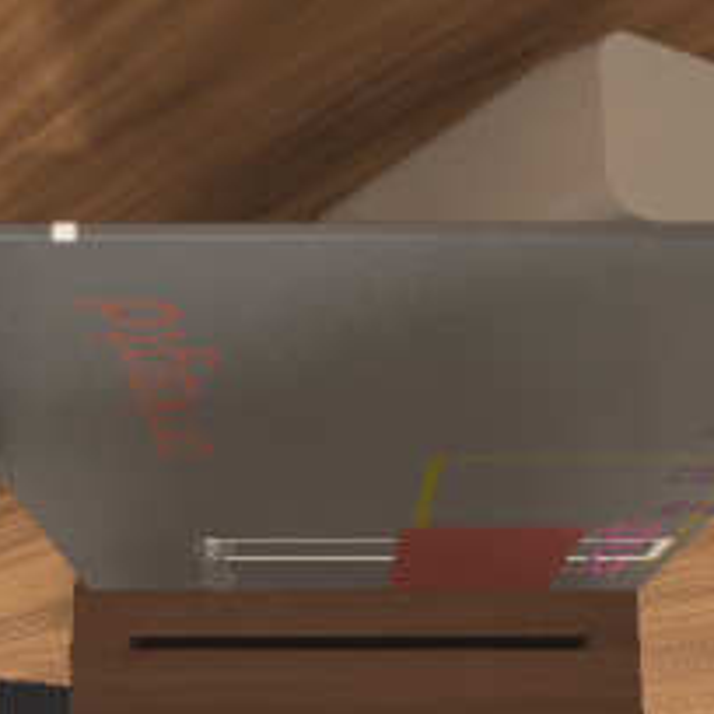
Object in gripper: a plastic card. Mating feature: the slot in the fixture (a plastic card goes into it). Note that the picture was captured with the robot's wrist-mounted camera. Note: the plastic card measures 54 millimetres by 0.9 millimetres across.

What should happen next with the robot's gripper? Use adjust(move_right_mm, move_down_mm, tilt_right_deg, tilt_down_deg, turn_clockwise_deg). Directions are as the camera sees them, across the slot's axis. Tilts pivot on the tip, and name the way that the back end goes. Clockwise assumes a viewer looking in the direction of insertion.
adjust(0.1, -0.2, 0, 0, 0)

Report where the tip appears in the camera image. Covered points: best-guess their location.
(363, 586)

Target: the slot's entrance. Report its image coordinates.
(358, 640)

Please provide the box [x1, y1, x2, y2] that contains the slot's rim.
[138, 634, 578, 646]

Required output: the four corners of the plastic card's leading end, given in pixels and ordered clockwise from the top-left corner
(103, 581), (623, 581), (623, 590), (103, 590)

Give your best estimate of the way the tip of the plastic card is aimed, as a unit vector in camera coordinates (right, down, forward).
[0.00, 0.24, 0.97]

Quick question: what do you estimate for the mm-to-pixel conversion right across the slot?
8.3

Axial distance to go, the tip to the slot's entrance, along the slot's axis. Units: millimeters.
Hard to tell when looking along the axis: about 27 to 47 mm. A look from the side would settle it.

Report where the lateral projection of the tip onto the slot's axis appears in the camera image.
(364, 584)

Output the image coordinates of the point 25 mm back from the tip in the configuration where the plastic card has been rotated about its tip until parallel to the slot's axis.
(369, 529)

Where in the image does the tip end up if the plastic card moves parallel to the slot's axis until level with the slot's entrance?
(357, 641)
